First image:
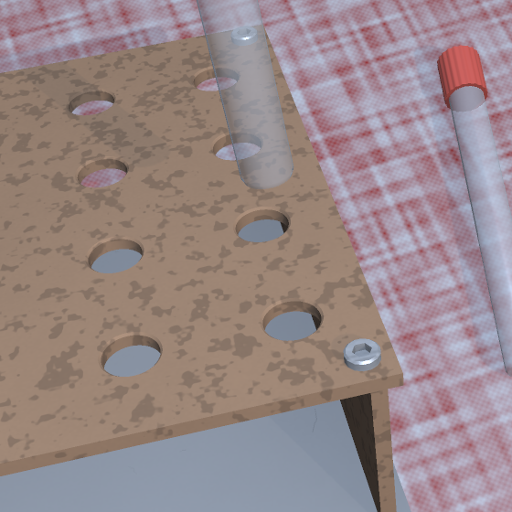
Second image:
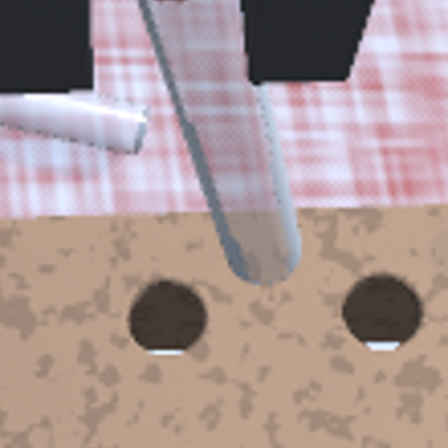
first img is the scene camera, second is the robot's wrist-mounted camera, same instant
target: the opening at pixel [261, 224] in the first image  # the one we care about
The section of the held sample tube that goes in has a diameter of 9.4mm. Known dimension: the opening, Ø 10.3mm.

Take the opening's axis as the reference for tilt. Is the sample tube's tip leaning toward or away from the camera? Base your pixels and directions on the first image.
It's leaning toward the camera.
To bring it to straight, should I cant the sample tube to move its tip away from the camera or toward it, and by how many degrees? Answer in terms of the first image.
Tip away from the camera, 6°
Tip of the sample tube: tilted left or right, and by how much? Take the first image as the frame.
Right by 4°
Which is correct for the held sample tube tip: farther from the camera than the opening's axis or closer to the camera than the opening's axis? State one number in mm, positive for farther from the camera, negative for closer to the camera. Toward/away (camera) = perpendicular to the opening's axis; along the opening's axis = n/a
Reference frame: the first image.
-13
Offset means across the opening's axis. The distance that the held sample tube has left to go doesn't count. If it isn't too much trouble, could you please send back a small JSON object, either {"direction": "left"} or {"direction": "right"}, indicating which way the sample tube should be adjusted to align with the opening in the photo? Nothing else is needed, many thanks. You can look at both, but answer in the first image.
{"direction": "left"}
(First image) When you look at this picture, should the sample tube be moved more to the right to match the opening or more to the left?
left
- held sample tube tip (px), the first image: (268, 176)
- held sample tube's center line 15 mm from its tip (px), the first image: (250, 98)
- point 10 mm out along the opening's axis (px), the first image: (255, 181)
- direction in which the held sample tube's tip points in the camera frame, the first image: [0.16, 0.78, 0.60]
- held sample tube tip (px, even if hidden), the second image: (264, 251)
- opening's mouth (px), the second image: (165, 316)
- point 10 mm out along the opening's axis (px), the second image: (163, 290)
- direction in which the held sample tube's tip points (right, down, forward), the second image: [0.15, 0.39, 0.91]
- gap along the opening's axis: 19 mm
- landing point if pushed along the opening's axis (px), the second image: (261, 305)
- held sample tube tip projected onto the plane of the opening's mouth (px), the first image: (280, 262)
